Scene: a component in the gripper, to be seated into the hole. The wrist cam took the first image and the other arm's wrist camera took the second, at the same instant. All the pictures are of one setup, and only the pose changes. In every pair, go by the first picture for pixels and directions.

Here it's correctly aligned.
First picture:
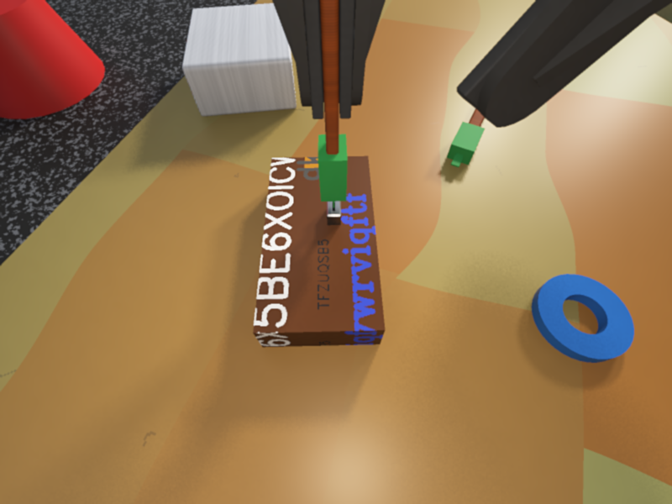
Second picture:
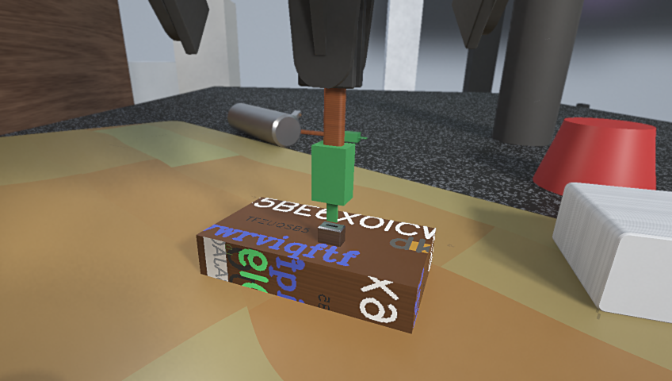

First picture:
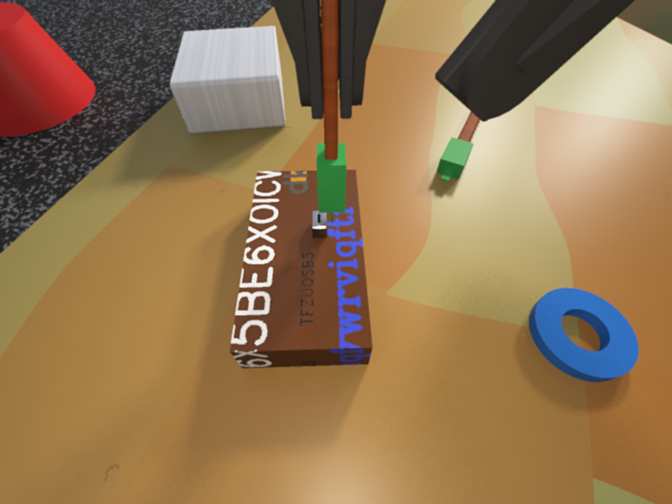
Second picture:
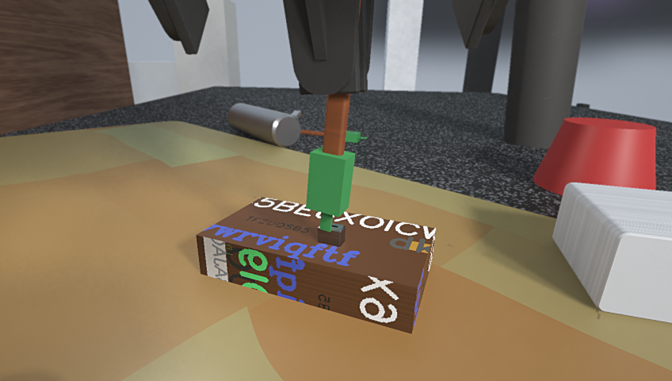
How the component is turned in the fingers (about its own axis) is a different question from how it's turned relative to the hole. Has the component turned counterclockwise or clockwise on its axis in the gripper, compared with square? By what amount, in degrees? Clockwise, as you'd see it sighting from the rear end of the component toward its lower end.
0 deg

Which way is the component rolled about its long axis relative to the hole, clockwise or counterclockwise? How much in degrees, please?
clockwise, 1 deg

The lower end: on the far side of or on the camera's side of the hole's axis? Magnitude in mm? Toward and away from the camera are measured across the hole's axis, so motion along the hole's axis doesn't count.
camera's side, 0.5 mm
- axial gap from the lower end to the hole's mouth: 0.3 mm

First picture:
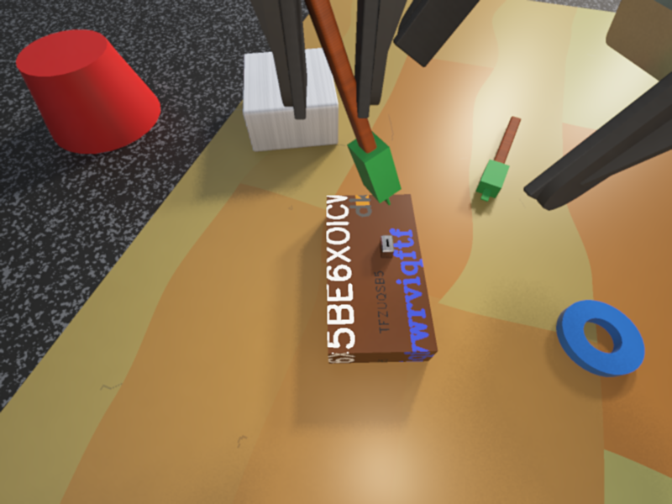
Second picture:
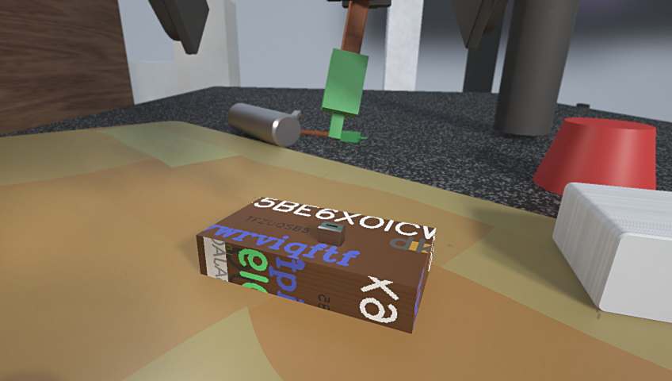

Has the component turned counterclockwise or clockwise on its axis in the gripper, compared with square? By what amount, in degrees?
counterclockwise, 26 deg

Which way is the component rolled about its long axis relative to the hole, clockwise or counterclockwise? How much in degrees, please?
counterclockwise, 26 deg

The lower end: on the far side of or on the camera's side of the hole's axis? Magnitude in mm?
camera's side, 2.2 mm
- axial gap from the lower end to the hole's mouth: 26.8 mm

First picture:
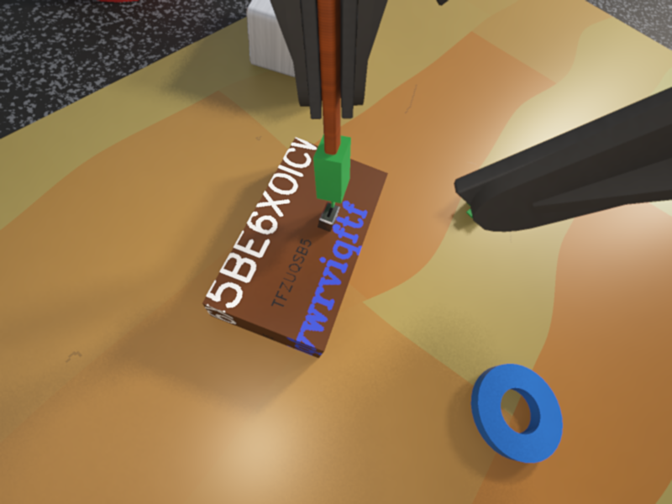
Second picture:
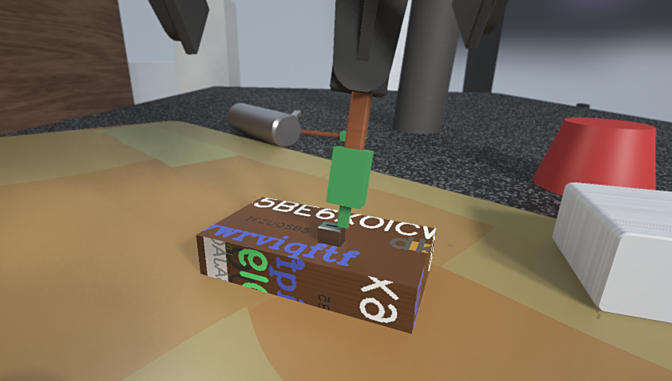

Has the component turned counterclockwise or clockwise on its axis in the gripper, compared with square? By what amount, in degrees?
clockwise, 17 deg

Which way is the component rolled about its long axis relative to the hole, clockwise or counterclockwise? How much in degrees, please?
counterclockwise, 3 deg

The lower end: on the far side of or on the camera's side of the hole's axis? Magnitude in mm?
far side, 3.6 mm
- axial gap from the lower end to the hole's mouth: 0.3 mm

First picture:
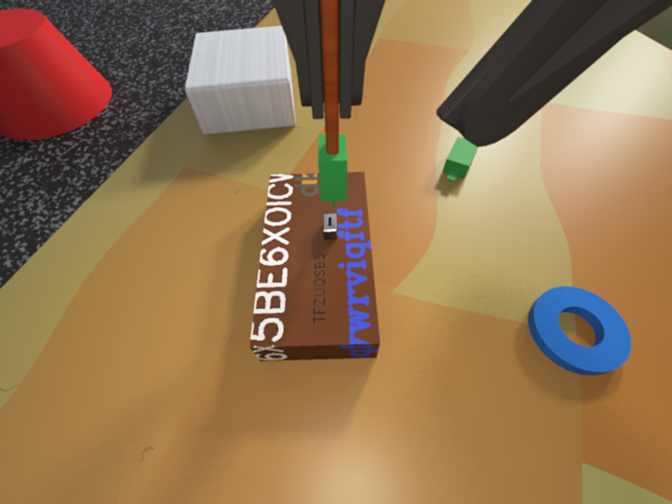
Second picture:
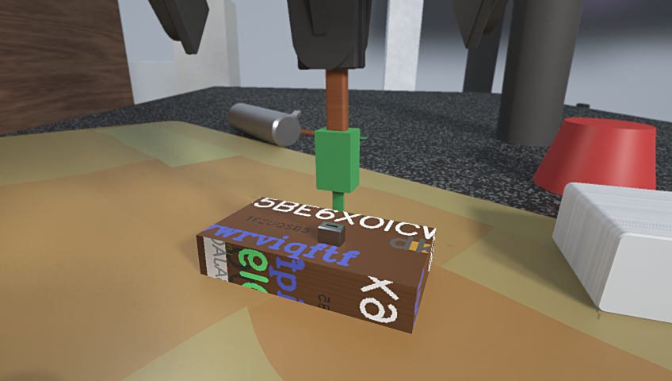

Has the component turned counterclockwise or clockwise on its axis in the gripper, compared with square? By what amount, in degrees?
0 deg

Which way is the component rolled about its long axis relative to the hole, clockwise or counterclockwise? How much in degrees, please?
0 deg

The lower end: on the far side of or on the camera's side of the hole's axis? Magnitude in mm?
far side, 2.6 mm
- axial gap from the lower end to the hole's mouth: 6.2 mm

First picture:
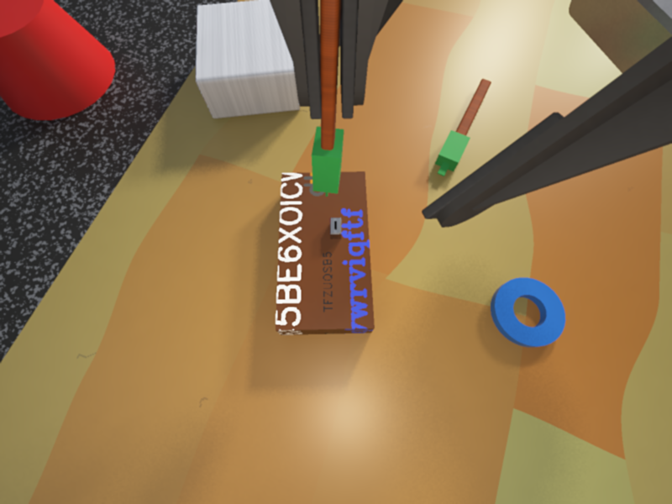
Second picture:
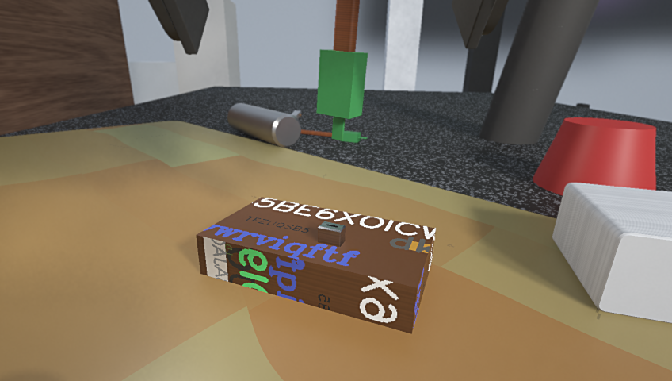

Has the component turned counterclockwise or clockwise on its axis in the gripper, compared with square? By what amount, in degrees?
clockwise, 8 deg

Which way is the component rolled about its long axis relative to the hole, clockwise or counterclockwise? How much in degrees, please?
clockwise, 8 deg
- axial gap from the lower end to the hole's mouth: 26.6 mm
